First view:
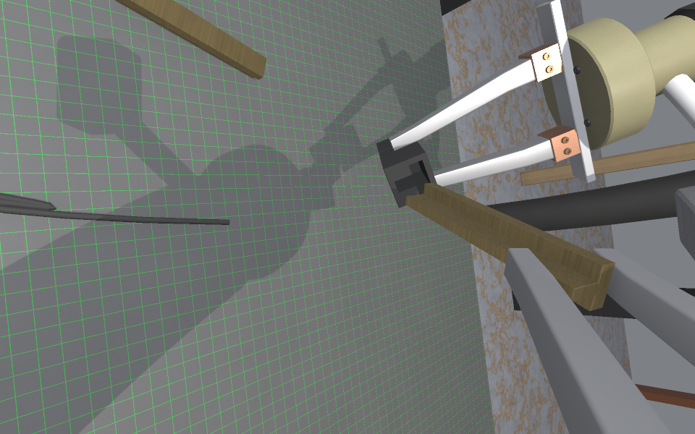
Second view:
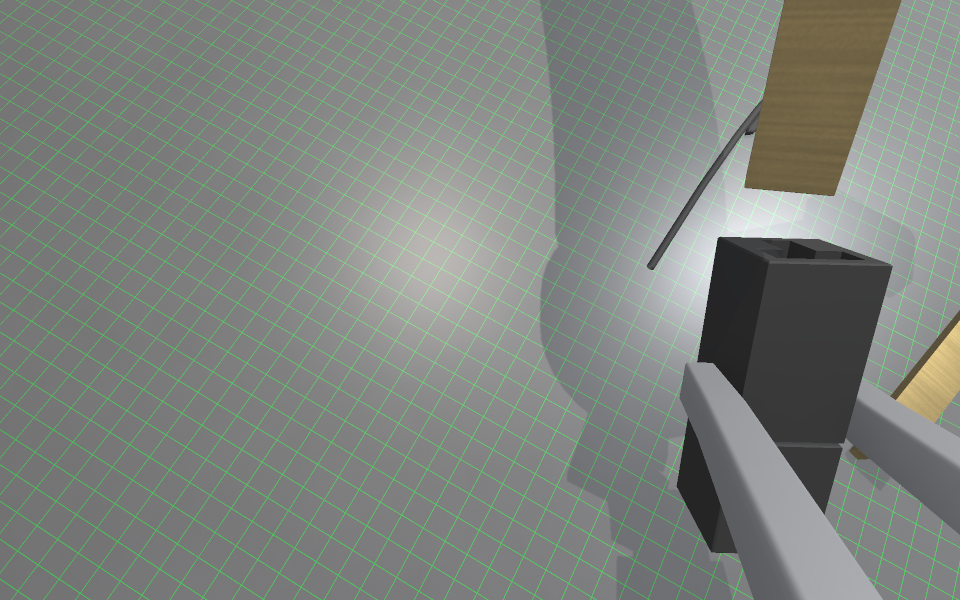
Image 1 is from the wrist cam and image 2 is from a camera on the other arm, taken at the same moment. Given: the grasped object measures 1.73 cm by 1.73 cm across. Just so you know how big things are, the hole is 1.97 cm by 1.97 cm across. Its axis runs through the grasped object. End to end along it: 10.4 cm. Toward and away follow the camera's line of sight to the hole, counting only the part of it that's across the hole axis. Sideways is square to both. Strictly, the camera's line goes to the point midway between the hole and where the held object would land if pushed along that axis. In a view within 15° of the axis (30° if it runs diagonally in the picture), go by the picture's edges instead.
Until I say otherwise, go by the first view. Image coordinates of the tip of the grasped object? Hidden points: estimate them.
(419, 198)

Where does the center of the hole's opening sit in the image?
(412, 181)

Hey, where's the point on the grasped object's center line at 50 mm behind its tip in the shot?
(479, 230)

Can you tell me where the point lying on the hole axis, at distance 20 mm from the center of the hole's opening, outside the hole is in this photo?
(417, 191)

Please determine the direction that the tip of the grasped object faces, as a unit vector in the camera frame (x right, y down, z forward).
[-0.38, -0.33, 0.86]

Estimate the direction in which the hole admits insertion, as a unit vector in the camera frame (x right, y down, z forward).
[0.02, -0.38, 0.93]

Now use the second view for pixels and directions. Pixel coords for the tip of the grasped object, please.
(788, 174)

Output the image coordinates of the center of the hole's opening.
(796, 249)

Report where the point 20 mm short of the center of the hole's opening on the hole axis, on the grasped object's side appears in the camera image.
(815, 162)

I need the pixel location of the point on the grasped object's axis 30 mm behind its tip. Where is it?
(827, 31)

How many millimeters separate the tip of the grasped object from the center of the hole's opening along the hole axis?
17.2 mm

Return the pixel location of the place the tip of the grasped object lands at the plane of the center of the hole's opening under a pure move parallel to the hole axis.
(773, 248)

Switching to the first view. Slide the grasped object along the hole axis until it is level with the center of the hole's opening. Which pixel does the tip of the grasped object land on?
(414, 189)

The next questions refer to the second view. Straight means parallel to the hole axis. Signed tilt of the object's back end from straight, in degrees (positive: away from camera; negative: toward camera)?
-23°

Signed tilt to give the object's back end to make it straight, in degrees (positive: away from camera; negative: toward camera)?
+23°

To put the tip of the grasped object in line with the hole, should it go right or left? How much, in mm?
right, 4.8 mm

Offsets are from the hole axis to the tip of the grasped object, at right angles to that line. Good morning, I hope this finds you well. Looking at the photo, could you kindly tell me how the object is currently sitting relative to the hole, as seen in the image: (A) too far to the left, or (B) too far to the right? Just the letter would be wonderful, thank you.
A

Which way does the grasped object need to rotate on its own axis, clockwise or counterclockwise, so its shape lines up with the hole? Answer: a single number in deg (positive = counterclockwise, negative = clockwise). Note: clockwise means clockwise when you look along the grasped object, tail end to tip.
25

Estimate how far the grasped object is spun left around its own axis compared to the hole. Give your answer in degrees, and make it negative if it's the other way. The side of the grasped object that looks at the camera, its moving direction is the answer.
25

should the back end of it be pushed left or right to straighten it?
left

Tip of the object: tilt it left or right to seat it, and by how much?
Right by 4°
